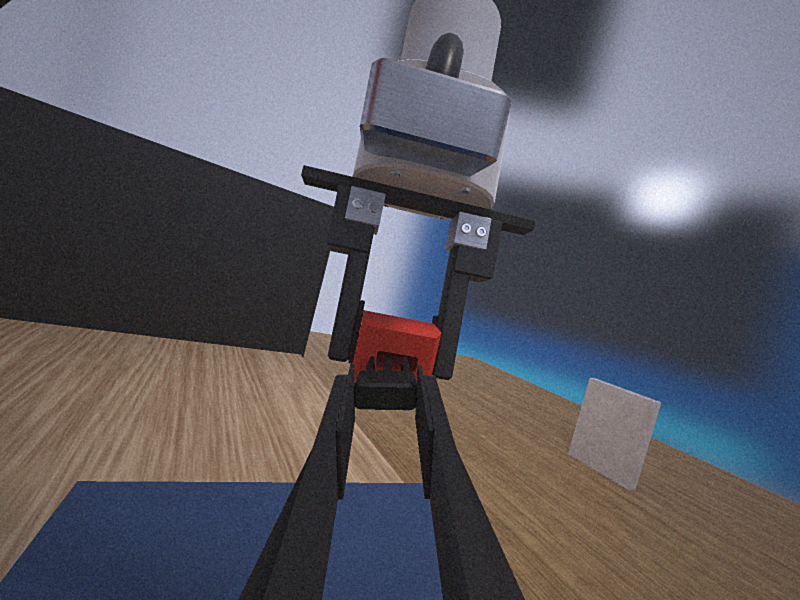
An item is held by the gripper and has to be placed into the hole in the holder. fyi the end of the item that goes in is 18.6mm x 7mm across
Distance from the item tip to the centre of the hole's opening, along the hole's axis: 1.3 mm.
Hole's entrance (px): [396, 361]
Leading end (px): [388, 364]
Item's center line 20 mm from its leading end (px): [386, 380]
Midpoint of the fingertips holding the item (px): [385, 391]
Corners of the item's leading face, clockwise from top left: [370, 356], [407, 357], [406, 372], [370, 371]
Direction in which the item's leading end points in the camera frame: [0.00, -0.14, 0.99]
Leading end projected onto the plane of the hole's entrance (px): [388, 363]
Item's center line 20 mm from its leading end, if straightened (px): [391, 380]
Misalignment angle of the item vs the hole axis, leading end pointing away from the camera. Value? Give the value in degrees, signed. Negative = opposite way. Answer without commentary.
+1.7
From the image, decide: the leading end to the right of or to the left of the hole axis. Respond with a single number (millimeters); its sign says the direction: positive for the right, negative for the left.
-3.8
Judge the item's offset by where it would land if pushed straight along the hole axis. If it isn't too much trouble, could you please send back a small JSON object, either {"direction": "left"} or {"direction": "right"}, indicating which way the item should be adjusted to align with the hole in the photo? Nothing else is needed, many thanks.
{"direction": "right"}
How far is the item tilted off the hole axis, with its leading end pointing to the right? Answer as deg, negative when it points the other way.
+5.0
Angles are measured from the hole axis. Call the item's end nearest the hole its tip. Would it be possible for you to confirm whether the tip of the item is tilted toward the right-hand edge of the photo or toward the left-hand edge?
It is tilted toward the right-hand edge.
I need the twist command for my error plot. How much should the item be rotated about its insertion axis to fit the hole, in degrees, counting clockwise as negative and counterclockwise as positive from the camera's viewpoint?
-11.1°
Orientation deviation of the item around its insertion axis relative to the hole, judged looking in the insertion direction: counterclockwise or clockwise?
counterclockwise
